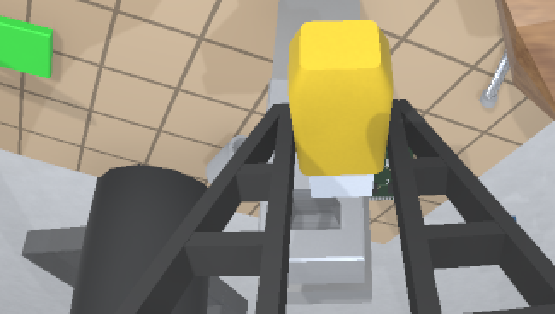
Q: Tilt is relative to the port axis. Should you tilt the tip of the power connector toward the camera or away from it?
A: toward

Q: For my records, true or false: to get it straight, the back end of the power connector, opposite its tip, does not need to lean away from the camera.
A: False

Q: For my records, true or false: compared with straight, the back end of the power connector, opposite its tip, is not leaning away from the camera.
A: True

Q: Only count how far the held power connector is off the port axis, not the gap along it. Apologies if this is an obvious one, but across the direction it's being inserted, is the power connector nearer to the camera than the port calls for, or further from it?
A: further

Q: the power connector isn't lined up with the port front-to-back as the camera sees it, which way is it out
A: back, away from the camera

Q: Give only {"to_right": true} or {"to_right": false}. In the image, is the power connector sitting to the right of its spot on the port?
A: {"to_right": true}

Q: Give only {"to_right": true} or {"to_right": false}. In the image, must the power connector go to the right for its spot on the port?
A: {"to_right": false}
